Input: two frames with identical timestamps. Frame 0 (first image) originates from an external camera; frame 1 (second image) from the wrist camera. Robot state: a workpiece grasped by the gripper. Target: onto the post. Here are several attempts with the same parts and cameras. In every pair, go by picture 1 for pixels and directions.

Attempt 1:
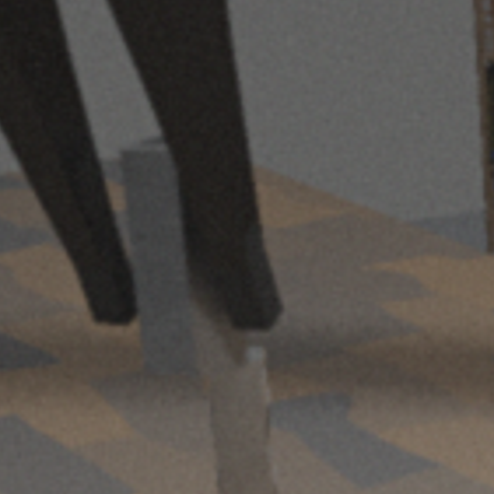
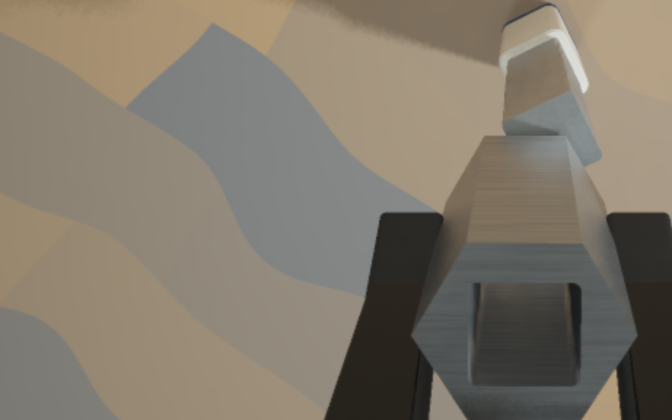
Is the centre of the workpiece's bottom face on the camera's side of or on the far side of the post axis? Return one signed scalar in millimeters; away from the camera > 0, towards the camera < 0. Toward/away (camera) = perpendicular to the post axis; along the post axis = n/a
-6.7

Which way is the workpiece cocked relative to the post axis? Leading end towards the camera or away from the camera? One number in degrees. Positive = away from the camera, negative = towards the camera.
0

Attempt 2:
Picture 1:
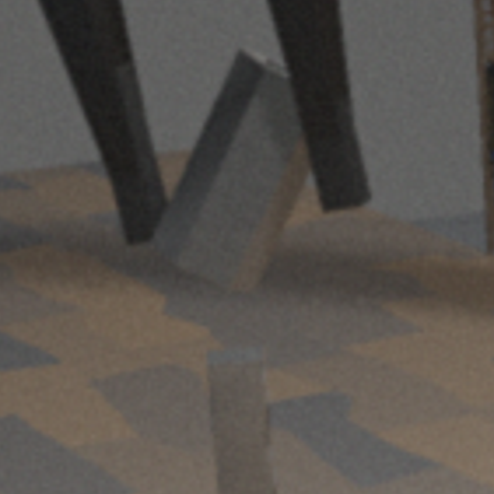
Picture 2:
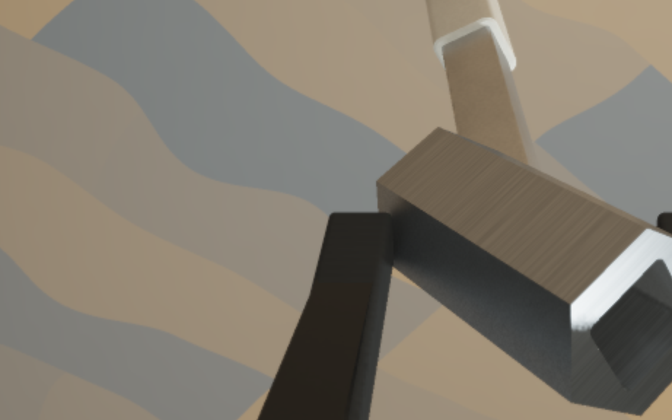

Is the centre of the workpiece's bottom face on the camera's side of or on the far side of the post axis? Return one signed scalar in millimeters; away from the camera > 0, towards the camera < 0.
21.1

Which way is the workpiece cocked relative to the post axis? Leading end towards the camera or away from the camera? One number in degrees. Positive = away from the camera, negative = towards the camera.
0
